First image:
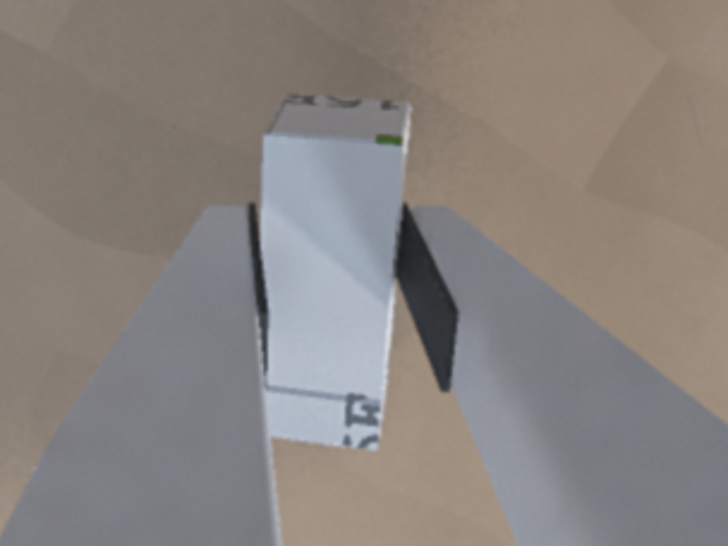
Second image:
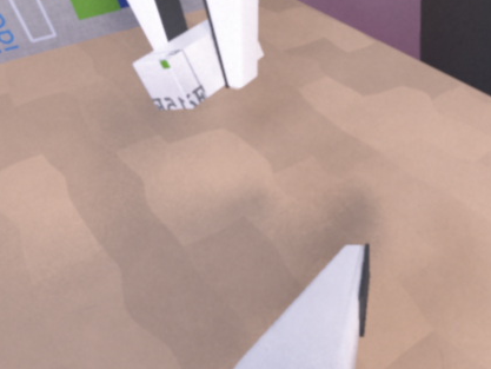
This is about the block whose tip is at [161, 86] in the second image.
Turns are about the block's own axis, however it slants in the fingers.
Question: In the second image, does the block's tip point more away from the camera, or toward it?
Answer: Toward
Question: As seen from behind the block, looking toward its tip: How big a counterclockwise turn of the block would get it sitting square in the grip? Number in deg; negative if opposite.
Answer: 14
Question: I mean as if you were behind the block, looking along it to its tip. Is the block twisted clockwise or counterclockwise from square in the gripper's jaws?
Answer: Clockwise
